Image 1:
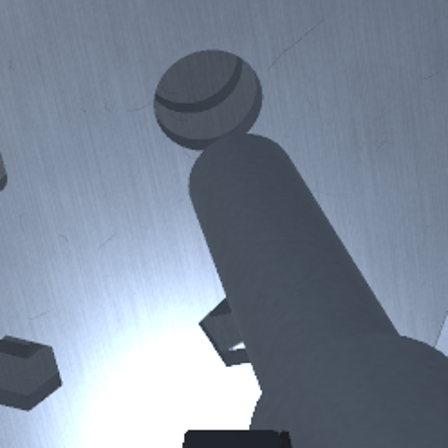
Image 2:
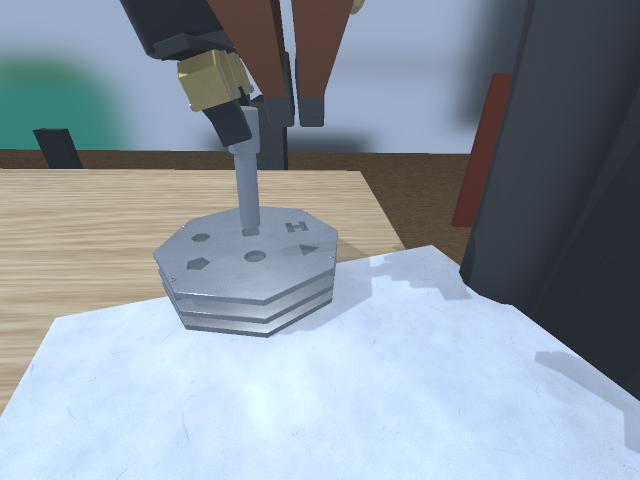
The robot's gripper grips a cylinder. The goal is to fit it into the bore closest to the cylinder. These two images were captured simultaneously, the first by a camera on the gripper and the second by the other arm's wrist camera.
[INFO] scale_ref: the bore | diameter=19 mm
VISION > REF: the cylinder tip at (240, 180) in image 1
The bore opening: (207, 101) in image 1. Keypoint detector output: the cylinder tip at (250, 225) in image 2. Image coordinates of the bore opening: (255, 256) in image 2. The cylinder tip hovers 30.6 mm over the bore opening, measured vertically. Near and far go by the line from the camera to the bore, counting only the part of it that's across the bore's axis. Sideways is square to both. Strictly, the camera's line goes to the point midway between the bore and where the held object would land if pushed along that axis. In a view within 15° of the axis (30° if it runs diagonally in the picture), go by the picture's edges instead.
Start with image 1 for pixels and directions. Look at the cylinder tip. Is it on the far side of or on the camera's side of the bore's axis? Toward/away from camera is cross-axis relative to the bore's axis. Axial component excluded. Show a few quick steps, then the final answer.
Image 1: tip at (240, 180), bore at (207, 101)
Image 2: tip at (250, 225), bore at (255, 256)
Let g be the gap along the axis, d the offset away from image 1's camera, and s the offset to the right in image 1
s ≈ -0.5 mm
In image 1 it looks 12.8 mm out along the axis: 0.39 g + 0.92 d = 12.8
In image 2 it looks 25.8 mm out along the axis: 0.84 g - 0.14 d - 0.53 s = 25.8
Solving: g = 30.6 mm, d = 1.0 mm
Final answer: Far side
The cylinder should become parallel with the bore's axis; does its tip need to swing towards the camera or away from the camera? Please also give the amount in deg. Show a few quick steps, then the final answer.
If it were straight, the cylinder would be seen about 27° from end-on
It's seen about 26° from end-on
Its tail end leans 27 - 26 = 1° towards the camera, so its tip points away from the camera
Final answer: 1° towards
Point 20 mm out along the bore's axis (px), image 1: (228, 146)
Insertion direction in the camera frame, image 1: [0.02, -0.41, 0.91]
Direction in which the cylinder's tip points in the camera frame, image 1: [0.01, -0.39, 0.92]
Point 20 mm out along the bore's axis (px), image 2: (253, 236)
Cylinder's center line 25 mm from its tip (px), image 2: (248, 197)
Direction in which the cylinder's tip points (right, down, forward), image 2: [-0.05, 0.86, 0.51]
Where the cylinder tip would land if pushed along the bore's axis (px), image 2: (254, 256)
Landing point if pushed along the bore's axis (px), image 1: (207, 106)
